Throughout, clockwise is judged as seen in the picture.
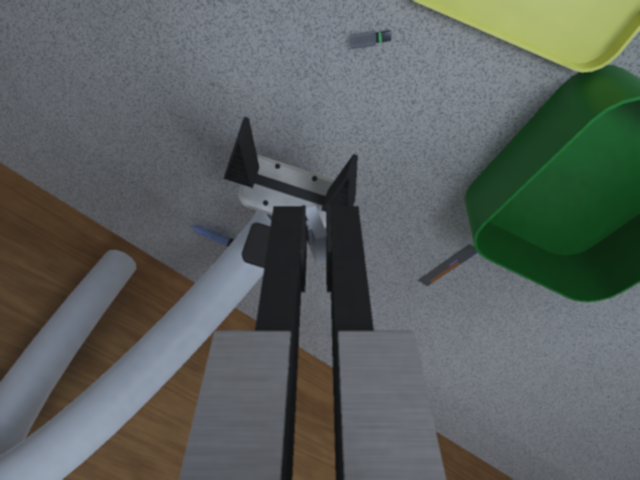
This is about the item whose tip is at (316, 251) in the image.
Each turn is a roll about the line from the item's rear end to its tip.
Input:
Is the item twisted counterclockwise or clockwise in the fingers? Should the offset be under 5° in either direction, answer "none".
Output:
Counterclockwise
